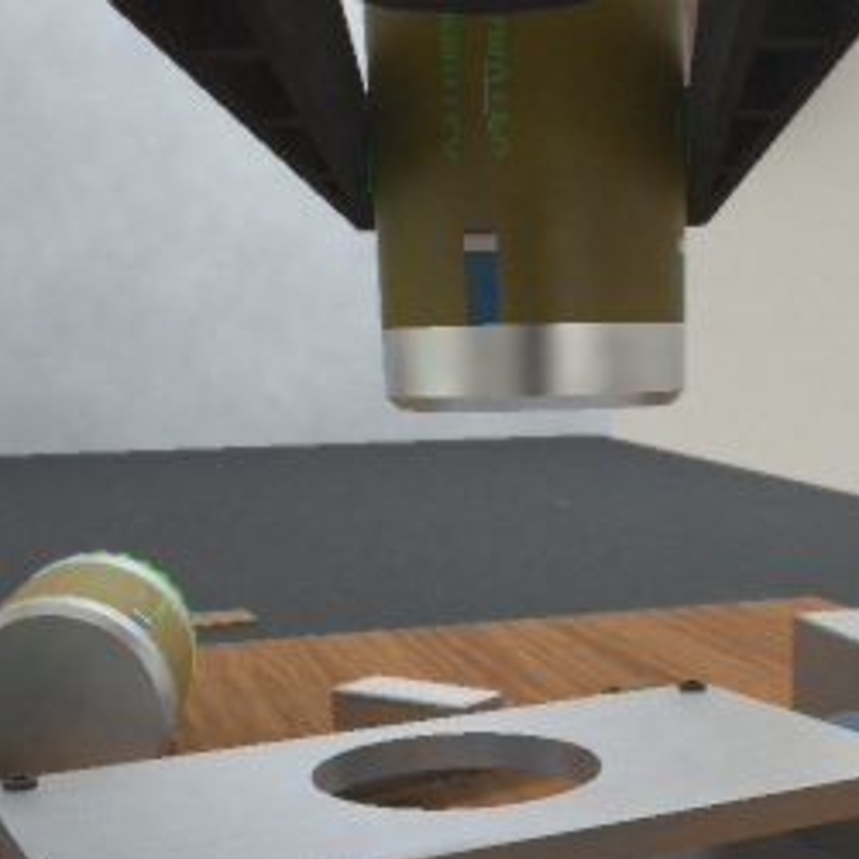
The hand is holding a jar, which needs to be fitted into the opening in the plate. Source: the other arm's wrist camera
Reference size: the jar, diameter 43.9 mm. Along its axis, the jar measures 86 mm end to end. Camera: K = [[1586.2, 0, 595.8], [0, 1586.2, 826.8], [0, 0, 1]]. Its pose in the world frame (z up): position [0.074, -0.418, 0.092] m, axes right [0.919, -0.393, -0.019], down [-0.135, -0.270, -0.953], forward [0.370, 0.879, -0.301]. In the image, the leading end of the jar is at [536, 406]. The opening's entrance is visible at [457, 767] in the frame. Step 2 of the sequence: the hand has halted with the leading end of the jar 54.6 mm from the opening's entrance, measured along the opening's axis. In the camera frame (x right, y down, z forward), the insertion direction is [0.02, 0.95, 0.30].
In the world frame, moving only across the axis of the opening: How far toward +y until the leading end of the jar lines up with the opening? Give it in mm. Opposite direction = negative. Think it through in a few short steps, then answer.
Move to the right ≈ -14.1 mm, along [0.94, -0.33, 0.00]
Move away from the viewer ≈ 0.1 mm, along [0.33, 0.94, 0.00]
y: -14.1 × -0.33 + 0.1 × 0.94 = 4.7 mm
So: 4.7

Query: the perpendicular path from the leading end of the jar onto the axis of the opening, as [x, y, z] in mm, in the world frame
[-13.2, 4.8, 0.0]

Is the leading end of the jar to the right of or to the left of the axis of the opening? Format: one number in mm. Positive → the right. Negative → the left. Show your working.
Leading end at [536, 406], opening at [457, 767]
Gap along the axis ≈ 54.6 mm
Pushed straight in, it lands at [547, 765]
Its miss has a component of 89.7 px to the right
Scale that way ≈ 6.38 px/mm
Offset = 89.7 / 6.38 = 14.1 mm
So: 14.1

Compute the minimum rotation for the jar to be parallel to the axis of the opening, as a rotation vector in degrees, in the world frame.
[1, 0, 0]

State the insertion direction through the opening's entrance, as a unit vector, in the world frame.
[0.00, 0.00, -1.00]

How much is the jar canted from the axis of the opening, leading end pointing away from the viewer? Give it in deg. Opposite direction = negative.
-1

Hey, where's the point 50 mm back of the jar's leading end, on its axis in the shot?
[524, 31]

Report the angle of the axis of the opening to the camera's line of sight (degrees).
75°

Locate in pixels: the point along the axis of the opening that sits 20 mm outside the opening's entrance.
[451, 641]

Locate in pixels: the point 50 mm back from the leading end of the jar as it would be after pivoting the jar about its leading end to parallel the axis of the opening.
[525, 30]

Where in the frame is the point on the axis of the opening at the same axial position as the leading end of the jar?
[440, 408]
